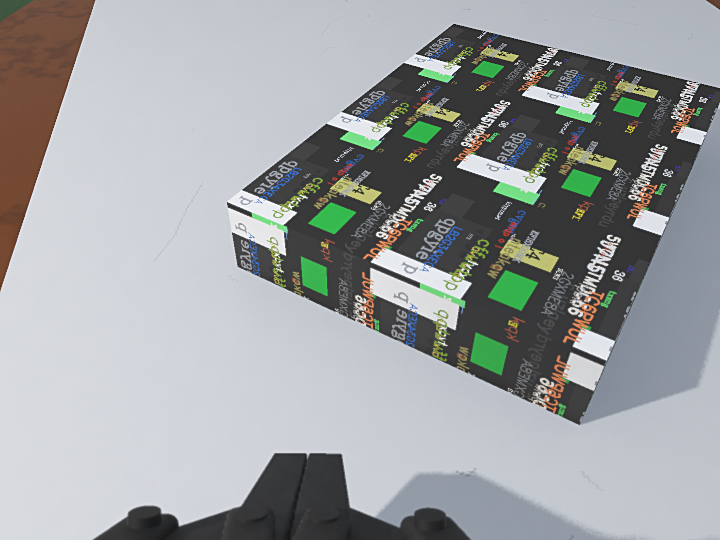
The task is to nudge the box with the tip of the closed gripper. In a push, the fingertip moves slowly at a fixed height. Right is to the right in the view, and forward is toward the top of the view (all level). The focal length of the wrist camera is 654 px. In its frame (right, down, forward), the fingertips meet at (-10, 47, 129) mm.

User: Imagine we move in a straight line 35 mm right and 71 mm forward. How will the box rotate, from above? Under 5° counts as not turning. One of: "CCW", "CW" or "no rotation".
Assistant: no rotation
